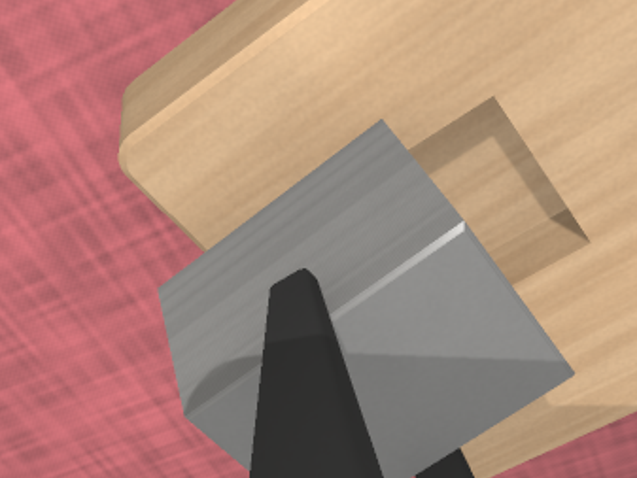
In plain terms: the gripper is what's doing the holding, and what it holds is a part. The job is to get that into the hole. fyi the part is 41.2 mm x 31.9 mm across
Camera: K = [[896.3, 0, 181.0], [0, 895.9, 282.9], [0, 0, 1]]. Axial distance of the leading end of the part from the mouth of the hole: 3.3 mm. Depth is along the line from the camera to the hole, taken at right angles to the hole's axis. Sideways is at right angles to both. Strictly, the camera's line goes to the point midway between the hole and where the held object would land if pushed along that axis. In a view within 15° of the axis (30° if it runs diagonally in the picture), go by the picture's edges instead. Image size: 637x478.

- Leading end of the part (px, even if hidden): (322, 270)
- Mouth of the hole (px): (418, 247)
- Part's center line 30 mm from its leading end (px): (385, 396)
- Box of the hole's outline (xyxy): [246, 95, 591, 367]
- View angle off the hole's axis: 40°
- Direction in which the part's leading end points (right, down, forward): [-0.14, -0.55, 0.82]
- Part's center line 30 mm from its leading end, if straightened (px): (354, 415)
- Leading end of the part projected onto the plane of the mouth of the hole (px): (319, 257)
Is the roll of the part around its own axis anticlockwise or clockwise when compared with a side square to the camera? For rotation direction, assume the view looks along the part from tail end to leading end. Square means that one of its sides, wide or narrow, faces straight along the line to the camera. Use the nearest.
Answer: Anticlockwise
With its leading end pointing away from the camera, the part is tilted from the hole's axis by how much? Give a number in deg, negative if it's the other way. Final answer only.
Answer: 3
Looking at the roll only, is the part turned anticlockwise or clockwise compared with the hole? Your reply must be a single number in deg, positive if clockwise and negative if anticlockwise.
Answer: 1
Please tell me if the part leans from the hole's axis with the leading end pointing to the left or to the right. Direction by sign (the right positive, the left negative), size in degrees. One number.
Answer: -9
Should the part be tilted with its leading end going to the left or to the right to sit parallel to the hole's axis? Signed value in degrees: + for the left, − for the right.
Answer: -9
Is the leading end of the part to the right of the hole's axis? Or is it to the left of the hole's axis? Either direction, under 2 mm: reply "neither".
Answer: Left
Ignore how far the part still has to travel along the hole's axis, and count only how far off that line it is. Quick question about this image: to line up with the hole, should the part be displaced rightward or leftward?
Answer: It should be displaced rightward.
